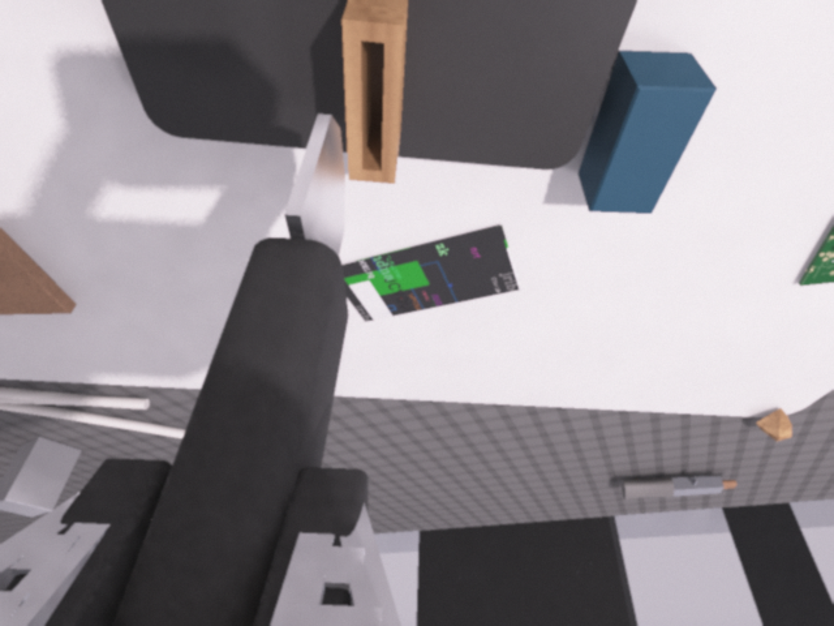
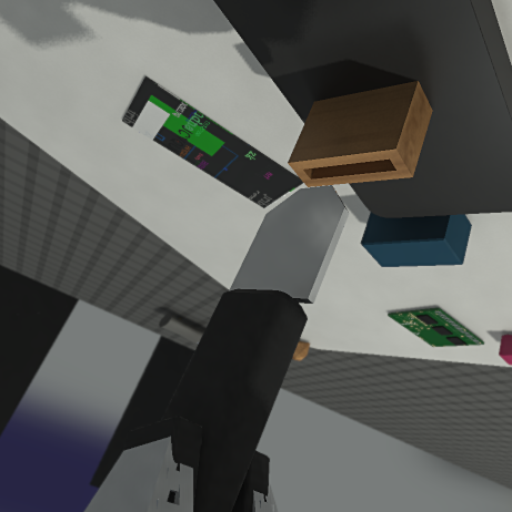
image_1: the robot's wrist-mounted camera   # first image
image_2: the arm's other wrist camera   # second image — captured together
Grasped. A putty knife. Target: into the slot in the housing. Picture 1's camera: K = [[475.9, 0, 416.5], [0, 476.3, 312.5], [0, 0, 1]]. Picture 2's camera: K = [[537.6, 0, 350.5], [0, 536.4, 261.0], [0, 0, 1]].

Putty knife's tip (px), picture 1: (339, 152)
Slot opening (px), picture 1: (372, 113)
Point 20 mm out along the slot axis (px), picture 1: (362, 173)
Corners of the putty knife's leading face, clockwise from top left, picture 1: (334, 128), (340, 128), (345, 174), (339, 174)
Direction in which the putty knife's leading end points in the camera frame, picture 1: [0.06, -0.80, 0.60]
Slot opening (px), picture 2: (347, 169)
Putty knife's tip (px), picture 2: (316, 188)
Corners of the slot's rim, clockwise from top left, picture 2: (302, 169), (389, 159), (396, 170), (310, 179)
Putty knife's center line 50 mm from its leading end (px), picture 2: (235, 372)
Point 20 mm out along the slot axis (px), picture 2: (324, 232)
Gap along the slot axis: 10.1 mm
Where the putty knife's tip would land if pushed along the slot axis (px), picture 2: (328, 157)
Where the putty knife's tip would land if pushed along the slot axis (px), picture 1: (346, 124)
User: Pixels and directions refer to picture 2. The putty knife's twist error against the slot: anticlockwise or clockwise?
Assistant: The twist error is anticlockwise.
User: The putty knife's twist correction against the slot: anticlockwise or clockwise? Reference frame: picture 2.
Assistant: The twist correction is clockwise.
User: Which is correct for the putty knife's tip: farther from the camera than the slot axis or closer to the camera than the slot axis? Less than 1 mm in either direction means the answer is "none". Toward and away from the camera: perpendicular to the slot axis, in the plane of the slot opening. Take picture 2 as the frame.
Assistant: Closer
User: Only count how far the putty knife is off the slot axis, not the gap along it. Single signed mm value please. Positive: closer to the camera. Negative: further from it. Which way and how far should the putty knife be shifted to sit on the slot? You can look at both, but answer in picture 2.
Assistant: -2.0
